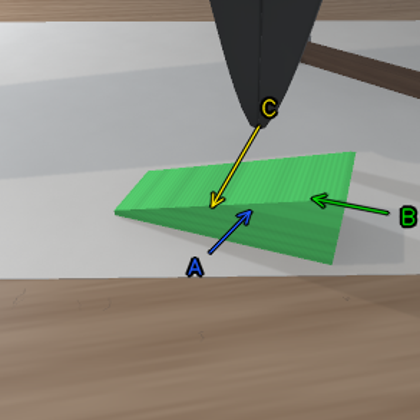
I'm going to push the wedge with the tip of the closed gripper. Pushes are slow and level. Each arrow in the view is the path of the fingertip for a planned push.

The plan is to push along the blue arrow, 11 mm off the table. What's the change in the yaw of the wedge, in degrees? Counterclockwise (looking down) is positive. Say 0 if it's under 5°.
0
